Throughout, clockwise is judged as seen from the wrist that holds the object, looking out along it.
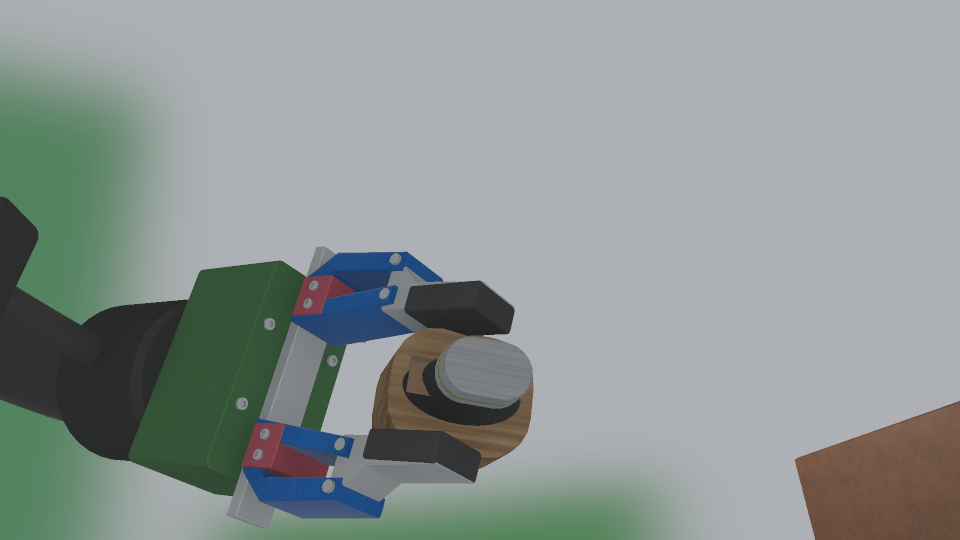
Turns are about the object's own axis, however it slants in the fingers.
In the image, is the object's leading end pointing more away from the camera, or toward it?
toward

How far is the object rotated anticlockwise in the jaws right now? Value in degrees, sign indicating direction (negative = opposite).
-7
